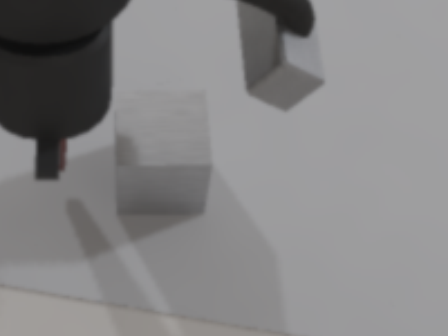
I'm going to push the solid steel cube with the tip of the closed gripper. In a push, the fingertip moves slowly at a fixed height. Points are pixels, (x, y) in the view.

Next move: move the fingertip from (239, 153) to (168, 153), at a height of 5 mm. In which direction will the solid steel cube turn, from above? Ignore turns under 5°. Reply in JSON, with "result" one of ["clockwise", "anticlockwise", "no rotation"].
{"result": "anticlockwise"}
